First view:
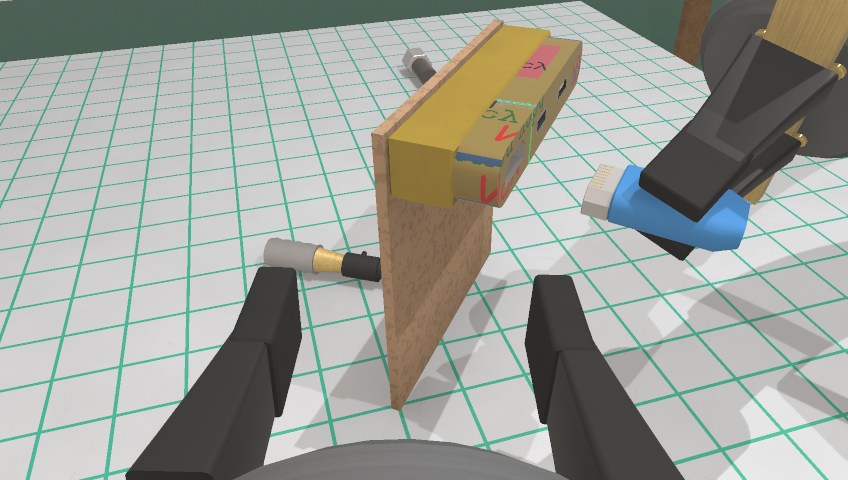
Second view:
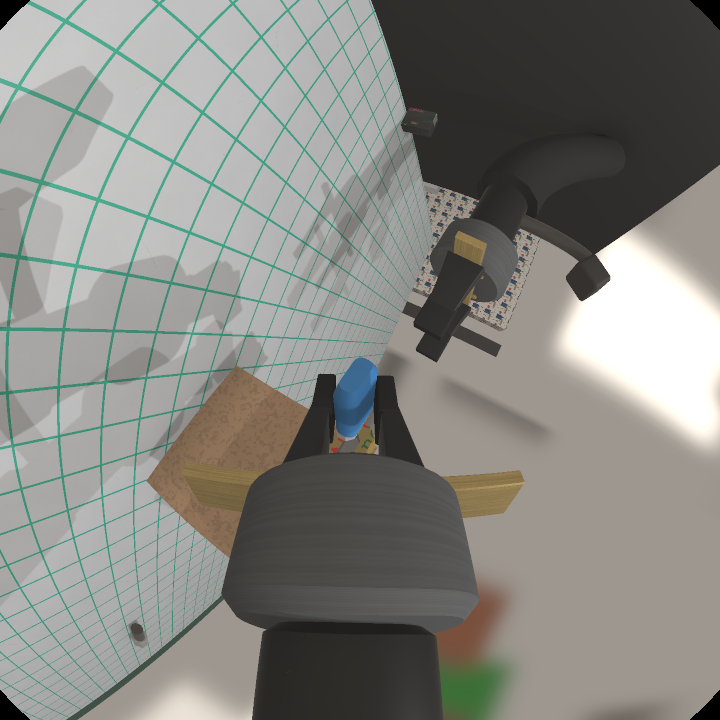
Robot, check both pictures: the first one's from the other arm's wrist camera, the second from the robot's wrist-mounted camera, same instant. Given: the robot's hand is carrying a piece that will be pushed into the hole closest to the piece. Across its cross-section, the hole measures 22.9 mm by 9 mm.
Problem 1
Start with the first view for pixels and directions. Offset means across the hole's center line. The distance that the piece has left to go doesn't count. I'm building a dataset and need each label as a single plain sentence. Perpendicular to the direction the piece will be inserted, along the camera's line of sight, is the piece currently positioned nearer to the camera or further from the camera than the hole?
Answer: It is positioned nearer to the camera.
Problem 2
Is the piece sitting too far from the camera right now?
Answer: No
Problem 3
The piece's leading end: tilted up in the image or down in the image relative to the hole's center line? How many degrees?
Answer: Up, 4.1 degrees
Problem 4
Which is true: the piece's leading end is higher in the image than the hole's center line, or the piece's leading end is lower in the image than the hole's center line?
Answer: Lower
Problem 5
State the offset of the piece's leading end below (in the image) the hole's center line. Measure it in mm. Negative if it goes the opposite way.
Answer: 3
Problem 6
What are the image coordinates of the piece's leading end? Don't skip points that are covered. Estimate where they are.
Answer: [592, 185]
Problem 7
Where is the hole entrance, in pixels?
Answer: [515, 161]
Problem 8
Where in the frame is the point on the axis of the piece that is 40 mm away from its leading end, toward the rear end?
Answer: [725, 220]
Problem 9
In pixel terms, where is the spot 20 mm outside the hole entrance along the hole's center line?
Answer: [574, 172]
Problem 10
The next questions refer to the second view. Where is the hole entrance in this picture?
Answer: [347, 448]
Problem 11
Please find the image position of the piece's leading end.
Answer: [354, 423]
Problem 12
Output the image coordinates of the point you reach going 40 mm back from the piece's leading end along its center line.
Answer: [356, 381]
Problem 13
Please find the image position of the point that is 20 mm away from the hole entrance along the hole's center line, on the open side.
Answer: [346, 438]
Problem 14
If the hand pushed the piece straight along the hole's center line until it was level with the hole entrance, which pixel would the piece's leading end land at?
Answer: [353, 439]
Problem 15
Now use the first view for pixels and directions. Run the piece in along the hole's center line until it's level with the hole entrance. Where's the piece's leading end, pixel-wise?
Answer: [509, 169]
